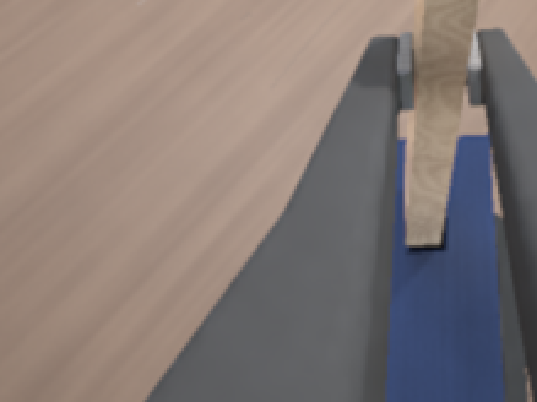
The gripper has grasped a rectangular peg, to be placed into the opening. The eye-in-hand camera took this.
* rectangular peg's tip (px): (421, 210)
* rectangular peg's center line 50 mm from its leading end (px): (433, 97)
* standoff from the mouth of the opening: 3 mm
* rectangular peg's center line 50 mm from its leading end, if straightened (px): (396, 105)
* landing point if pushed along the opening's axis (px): (422, 214)
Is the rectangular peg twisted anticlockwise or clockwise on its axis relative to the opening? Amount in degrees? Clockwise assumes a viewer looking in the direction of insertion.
anticlockwise, 2°
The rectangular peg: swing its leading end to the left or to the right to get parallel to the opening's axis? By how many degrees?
right, 8°
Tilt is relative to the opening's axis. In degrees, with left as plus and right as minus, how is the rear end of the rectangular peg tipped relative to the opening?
-8°
